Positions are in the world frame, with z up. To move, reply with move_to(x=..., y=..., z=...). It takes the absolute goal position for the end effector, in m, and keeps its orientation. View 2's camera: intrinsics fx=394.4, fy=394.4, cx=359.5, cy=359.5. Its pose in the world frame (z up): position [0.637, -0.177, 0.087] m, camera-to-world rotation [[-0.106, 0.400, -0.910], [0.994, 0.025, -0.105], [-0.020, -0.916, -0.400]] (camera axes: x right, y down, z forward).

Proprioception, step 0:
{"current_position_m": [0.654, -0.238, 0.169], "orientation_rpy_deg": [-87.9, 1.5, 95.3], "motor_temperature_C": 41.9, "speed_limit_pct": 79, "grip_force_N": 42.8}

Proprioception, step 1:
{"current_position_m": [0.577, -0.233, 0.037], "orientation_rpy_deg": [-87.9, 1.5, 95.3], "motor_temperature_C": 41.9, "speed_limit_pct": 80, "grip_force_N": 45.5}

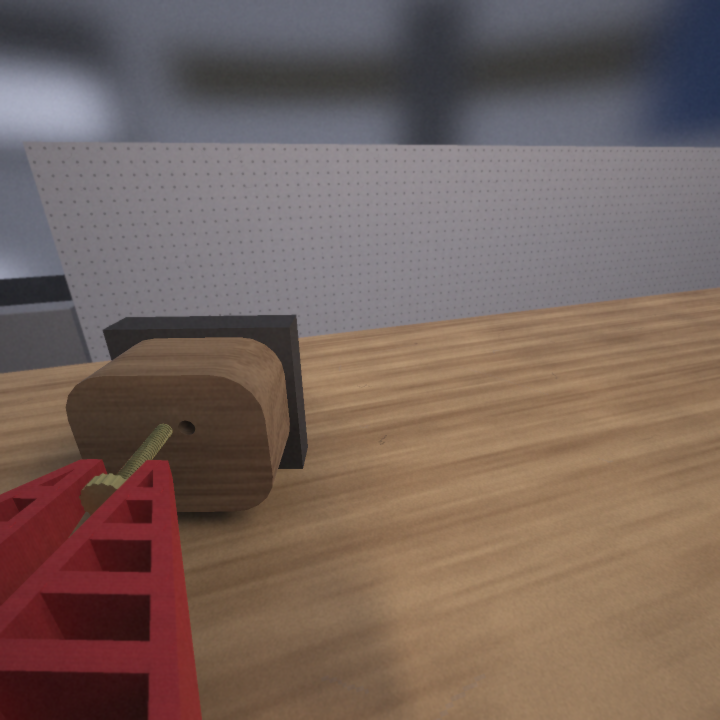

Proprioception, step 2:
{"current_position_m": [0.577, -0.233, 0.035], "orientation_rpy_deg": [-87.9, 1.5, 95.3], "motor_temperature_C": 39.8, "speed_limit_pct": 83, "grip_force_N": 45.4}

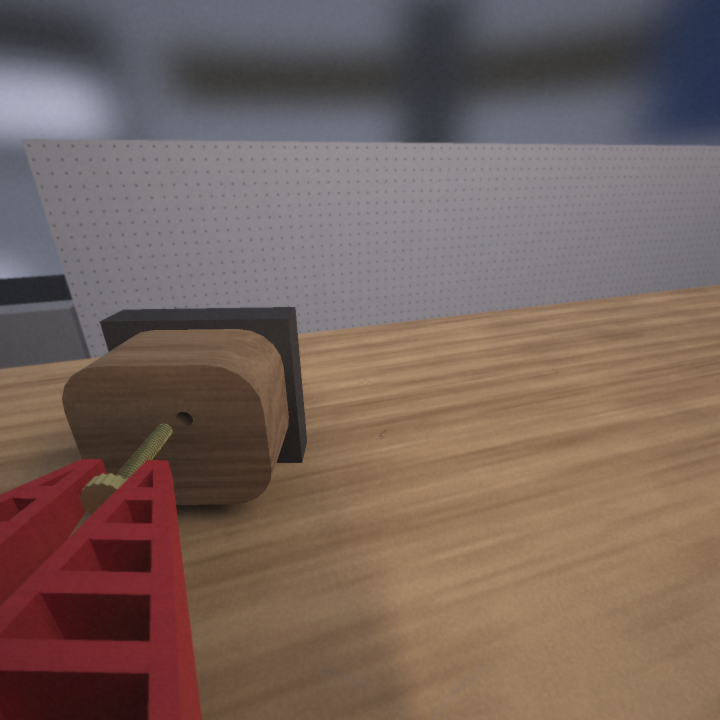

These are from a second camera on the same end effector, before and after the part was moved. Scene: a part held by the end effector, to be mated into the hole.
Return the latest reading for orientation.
[-87.9, 1.5, 95.3]
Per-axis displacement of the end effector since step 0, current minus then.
[-0.077, 0.005, -0.134]
